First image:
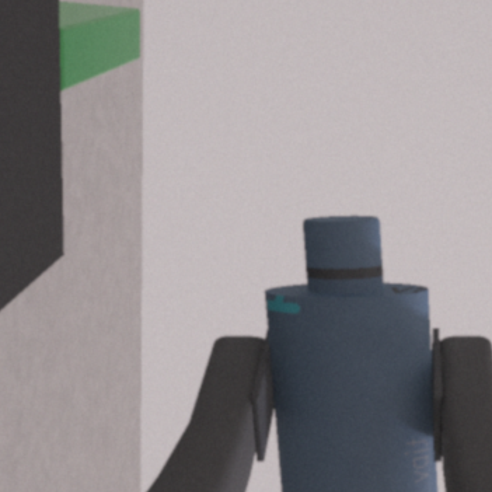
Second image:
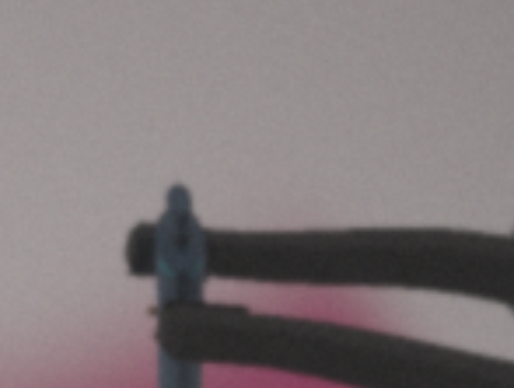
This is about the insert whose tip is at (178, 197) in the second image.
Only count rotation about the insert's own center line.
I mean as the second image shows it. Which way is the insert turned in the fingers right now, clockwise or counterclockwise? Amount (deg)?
Clockwise, 12.7°
